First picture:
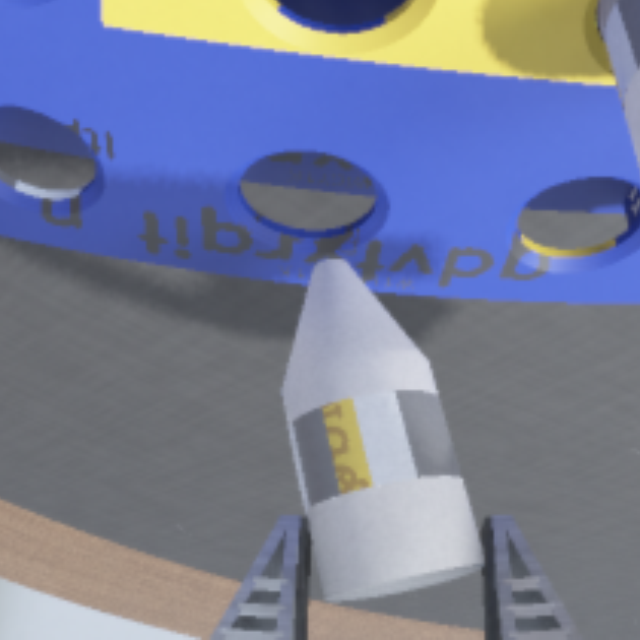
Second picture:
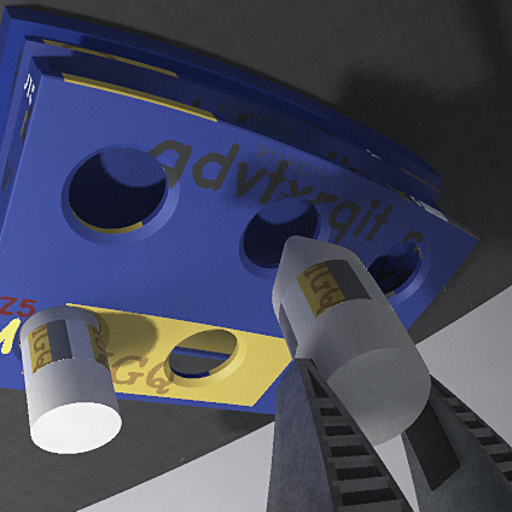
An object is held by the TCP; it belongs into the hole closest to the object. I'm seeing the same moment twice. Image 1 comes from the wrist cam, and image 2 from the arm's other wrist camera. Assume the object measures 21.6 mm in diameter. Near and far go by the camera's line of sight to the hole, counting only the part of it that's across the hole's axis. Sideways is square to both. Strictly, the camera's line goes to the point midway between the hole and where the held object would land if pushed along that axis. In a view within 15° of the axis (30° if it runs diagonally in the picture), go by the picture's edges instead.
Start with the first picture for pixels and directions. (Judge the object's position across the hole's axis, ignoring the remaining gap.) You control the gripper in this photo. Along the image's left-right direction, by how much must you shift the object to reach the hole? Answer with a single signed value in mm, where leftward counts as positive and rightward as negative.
+4.5 mm
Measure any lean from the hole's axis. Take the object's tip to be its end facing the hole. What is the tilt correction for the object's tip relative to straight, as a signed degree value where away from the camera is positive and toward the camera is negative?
+8°
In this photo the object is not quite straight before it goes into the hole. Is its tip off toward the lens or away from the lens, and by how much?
Toward the lens, 8°
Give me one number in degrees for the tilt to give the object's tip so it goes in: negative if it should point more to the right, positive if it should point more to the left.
-14°
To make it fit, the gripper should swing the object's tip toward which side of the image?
Right
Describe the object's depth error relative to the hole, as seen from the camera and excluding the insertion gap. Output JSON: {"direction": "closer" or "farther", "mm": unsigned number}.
{"direction": "farther", "mm": 4.1}
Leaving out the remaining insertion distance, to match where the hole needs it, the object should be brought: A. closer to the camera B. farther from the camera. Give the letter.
A
